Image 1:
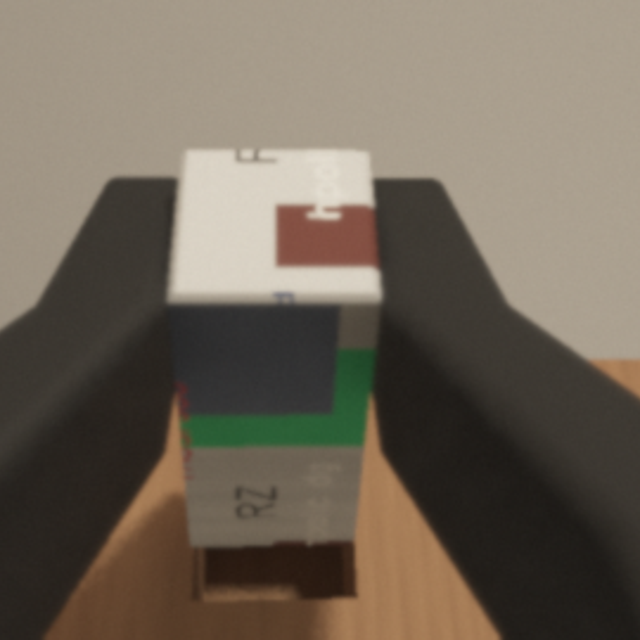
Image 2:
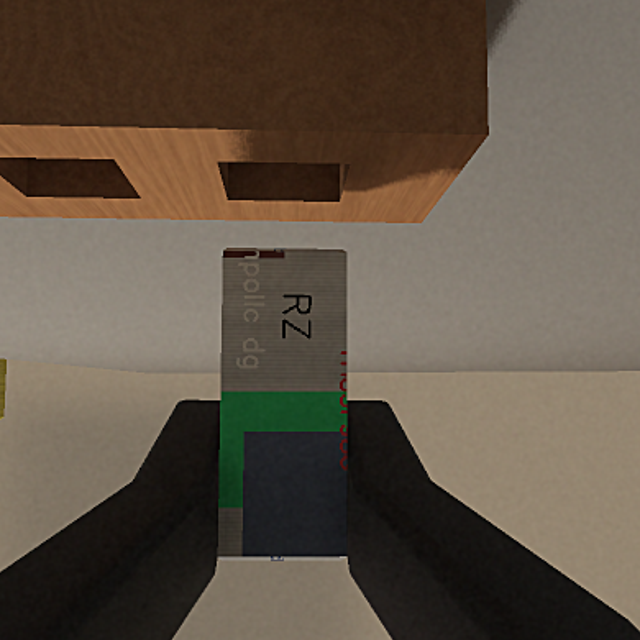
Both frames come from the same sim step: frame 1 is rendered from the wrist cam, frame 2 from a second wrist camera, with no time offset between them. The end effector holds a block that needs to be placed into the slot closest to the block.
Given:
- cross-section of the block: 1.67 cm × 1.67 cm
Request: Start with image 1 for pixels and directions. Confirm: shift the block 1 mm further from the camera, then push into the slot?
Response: Yes. It's already straight, so go ahead.

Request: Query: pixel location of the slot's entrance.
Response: (275, 519)

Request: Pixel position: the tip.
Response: (273, 472)

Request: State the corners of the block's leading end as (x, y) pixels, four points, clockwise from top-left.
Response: (204, 408), (342, 407), (348, 542), (196, 543)

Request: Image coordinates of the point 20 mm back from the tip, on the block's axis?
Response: (274, 364)

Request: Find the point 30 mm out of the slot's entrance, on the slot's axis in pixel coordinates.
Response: (276, 369)

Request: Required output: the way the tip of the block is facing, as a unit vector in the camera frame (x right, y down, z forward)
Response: [-0.03, 0.75, 0.65]

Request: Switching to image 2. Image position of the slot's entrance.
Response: (283, 183)

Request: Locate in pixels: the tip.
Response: (285, 260)

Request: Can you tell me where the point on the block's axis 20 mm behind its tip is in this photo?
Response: (283, 397)

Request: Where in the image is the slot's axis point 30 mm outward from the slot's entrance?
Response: (282, 384)

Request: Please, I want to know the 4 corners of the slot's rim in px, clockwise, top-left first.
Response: (216, 161), (350, 163), (339, 202), (227, 200)

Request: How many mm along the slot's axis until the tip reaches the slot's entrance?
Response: 12 mm

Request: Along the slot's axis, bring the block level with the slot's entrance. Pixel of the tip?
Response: (285, 182)

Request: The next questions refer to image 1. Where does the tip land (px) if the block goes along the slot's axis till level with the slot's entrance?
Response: (272, 525)
